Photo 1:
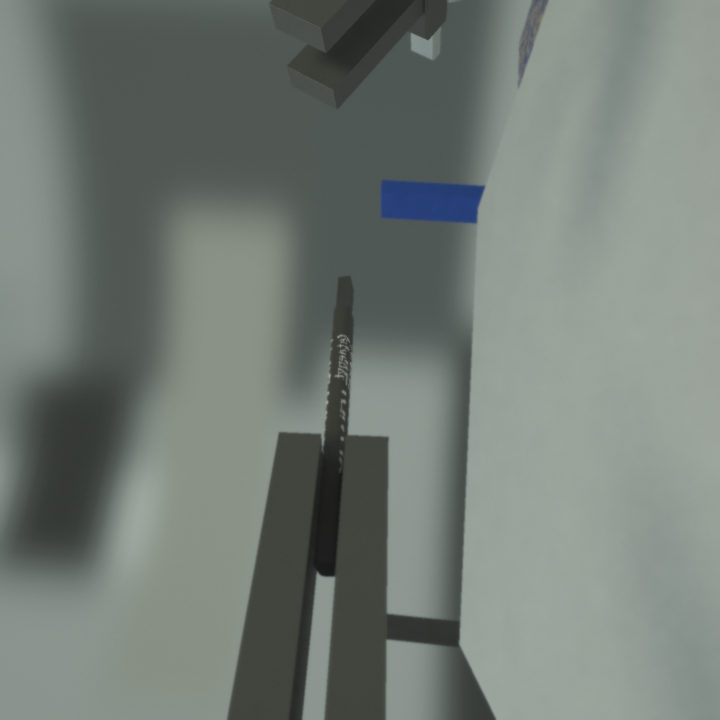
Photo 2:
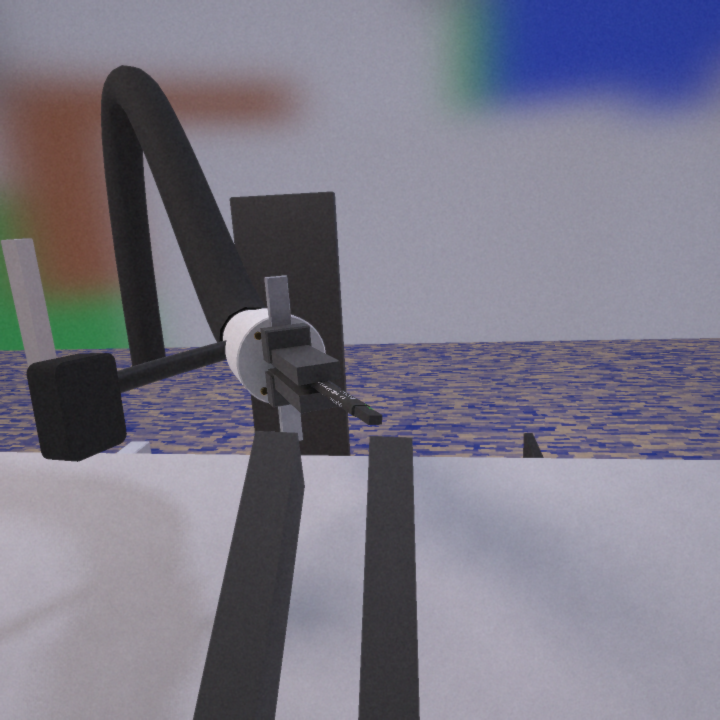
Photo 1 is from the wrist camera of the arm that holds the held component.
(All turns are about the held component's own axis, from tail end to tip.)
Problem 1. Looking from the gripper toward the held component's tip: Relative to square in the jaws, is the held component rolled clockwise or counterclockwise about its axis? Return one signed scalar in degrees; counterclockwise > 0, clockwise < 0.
10
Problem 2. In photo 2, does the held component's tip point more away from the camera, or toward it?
Toward
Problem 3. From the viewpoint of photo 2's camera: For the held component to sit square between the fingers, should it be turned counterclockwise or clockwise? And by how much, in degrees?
Counterclockwise, 10°
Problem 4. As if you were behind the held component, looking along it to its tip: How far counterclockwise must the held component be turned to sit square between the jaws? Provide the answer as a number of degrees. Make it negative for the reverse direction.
-10
